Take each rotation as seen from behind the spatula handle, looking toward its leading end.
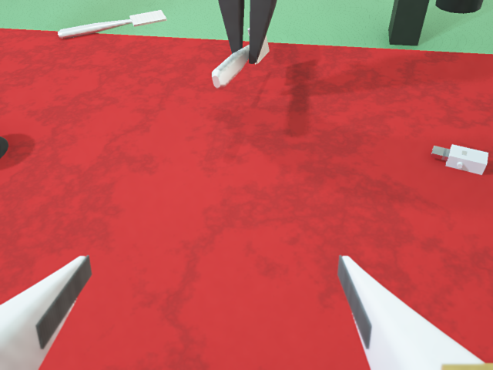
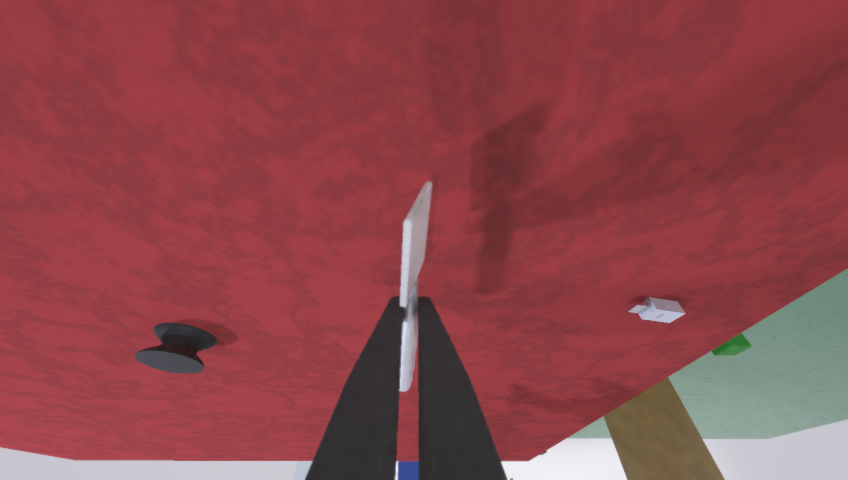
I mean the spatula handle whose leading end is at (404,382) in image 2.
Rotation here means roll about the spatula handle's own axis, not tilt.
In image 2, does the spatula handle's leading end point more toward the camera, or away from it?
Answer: away
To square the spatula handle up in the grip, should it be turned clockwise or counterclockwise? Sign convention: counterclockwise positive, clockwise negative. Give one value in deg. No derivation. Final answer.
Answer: 15
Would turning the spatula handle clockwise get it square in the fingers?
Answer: no
